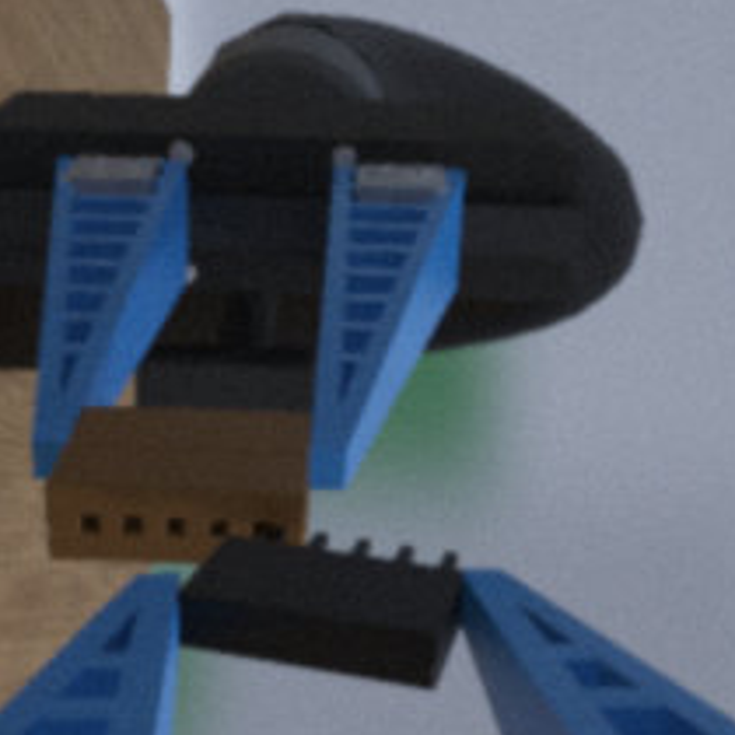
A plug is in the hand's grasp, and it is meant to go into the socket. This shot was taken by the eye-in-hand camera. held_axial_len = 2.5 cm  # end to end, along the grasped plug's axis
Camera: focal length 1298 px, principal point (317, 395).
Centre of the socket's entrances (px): (174, 527)
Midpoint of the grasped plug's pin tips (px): (364, 544)
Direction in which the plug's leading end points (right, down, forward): [0.27, -0.27, 0.92]
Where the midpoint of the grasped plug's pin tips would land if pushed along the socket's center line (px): (364, 532)
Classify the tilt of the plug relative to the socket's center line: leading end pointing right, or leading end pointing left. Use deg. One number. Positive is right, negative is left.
15
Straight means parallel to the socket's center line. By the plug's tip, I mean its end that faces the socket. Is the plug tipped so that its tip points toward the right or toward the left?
Its tip points toward the right.
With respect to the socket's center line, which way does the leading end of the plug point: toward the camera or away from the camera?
Away
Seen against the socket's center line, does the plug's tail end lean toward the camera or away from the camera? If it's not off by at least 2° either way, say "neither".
Toward
